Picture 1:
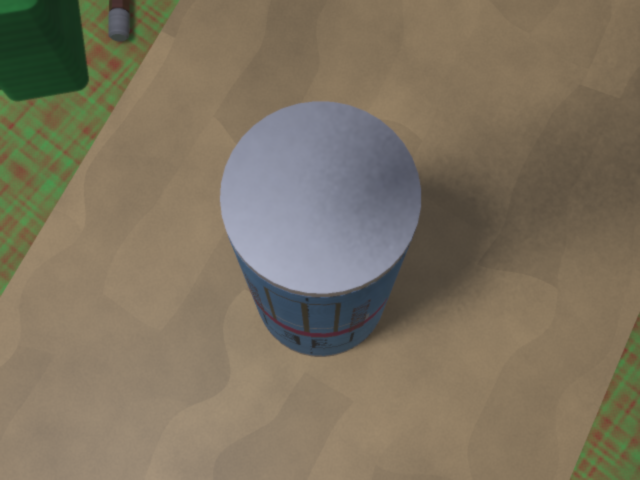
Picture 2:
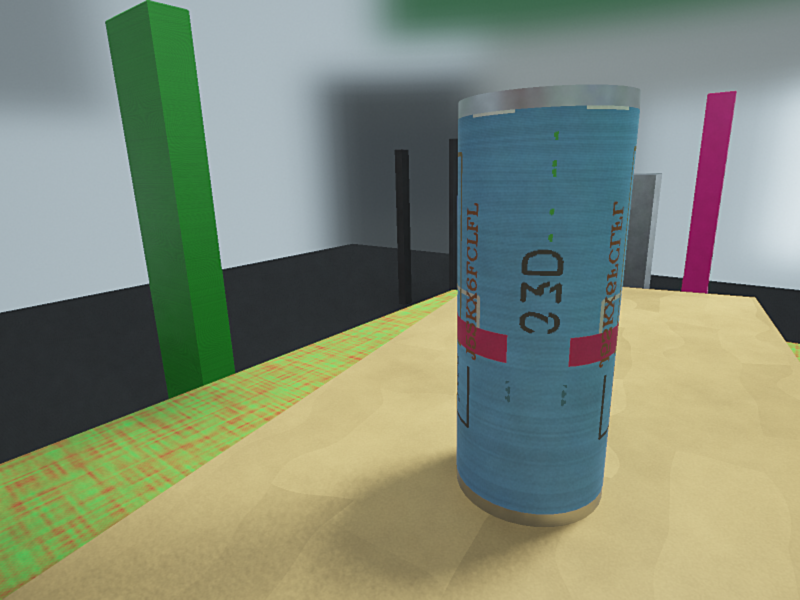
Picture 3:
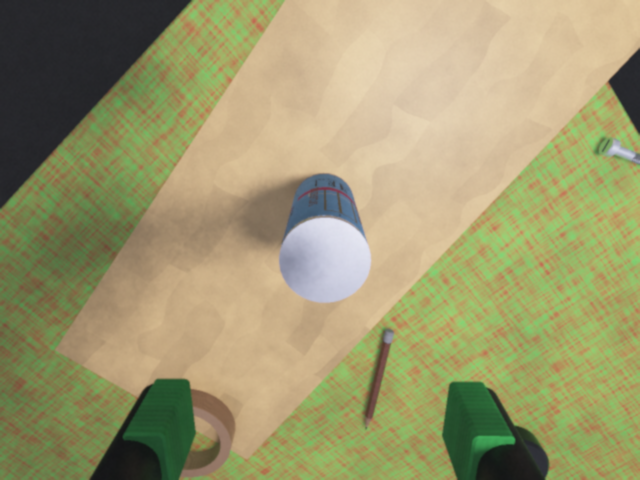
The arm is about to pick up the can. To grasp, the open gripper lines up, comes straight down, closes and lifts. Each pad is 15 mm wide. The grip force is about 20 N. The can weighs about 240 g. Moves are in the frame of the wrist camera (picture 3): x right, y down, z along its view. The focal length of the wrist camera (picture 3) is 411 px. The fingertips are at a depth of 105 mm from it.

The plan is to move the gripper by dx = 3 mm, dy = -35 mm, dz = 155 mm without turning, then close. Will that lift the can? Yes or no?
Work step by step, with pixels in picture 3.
Open fingertips: [273, 251] and [374, 252]
Their height above the table: 111 mm
Way in: clear.
The fingers overlap it by 23 mm from their tips.
Width at the pads: 52 mm
Once gripped, the pads press on it head-on.
Weight: about 240 g
Center of mass: [324, 226], 3 mm horizontally from the middle of where it's gripped
The pads can hold that.
Answer: Yes
